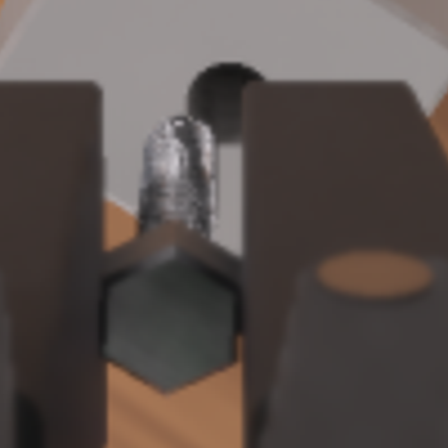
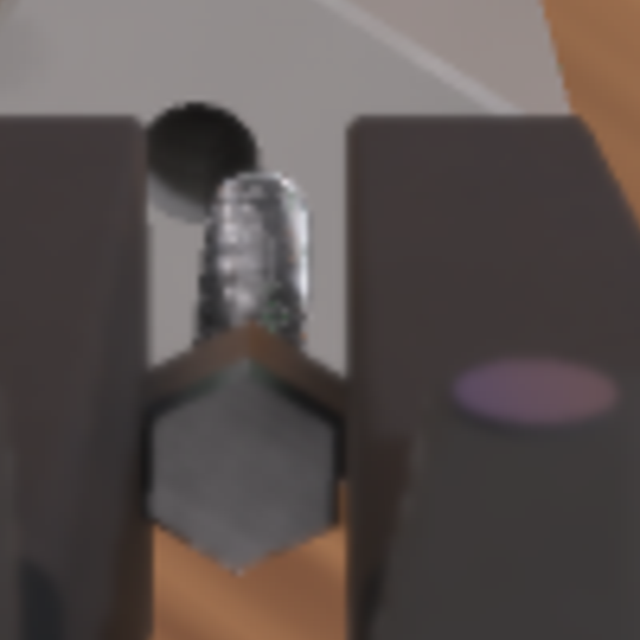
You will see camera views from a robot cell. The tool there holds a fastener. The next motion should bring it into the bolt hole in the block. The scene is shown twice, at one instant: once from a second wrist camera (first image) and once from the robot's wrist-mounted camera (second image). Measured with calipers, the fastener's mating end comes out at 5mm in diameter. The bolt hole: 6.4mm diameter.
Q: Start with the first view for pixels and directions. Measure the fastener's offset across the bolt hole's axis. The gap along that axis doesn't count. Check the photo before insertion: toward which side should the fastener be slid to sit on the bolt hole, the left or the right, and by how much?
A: The right, 3 mm

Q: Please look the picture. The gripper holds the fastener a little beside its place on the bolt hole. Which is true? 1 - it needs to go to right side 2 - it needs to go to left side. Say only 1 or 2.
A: 1

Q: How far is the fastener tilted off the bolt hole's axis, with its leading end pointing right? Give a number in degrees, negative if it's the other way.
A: 0

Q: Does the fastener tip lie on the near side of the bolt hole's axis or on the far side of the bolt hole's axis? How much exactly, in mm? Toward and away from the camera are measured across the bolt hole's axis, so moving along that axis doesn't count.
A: 0 mm

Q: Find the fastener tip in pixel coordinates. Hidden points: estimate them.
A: (181, 148)

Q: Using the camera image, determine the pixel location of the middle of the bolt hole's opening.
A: (229, 104)

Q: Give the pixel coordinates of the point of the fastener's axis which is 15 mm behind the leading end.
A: (176, 226)

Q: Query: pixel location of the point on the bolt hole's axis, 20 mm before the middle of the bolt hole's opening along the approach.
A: (230, 200)

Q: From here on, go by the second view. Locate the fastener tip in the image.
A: (258, 218)

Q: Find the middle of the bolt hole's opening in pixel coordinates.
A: (197, 163)

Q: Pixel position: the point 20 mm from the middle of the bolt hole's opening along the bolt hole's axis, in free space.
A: (179, 301)

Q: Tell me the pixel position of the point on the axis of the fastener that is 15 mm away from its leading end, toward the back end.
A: (251, 331)

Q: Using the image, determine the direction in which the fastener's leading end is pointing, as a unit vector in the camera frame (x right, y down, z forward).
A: [0.00, -0.24, 0.97]

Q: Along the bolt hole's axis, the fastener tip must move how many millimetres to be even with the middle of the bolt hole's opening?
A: 9 mm

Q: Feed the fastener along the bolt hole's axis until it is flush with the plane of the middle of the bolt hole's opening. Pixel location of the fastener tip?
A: (262, 159)

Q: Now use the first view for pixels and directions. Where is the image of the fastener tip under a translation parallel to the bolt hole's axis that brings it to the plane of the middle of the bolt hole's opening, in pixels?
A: (184, 107)
